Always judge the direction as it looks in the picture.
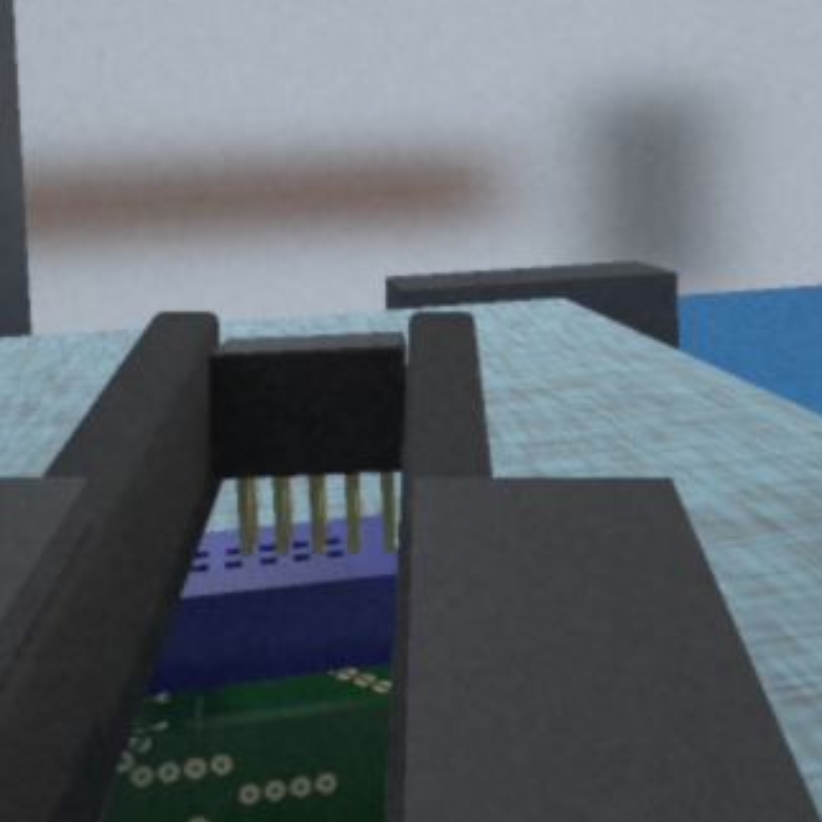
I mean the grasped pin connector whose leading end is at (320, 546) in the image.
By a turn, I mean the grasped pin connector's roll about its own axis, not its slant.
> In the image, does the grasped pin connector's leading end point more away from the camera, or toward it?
Away
